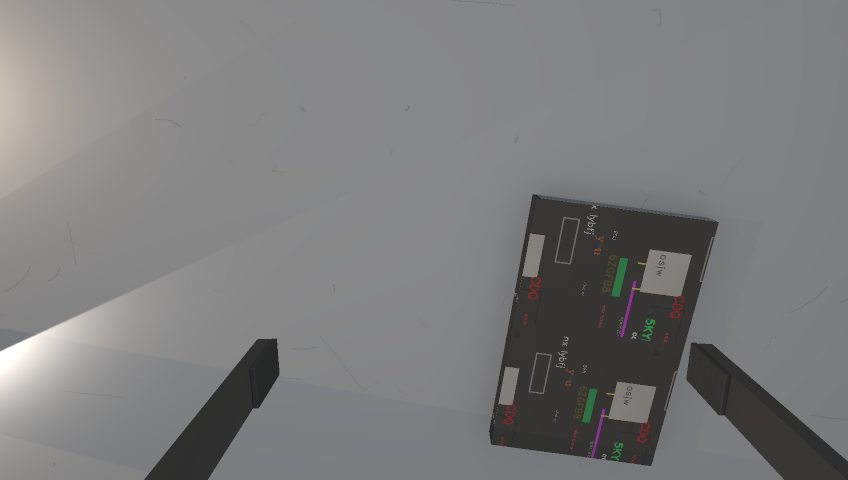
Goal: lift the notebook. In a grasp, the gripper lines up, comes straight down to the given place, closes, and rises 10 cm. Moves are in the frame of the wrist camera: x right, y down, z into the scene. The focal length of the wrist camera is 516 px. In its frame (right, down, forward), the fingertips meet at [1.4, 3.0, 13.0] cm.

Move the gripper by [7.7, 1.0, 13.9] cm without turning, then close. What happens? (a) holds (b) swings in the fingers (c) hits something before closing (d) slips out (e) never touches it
a

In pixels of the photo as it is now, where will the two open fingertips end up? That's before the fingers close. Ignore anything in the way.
[500, 314] and [699, 316]
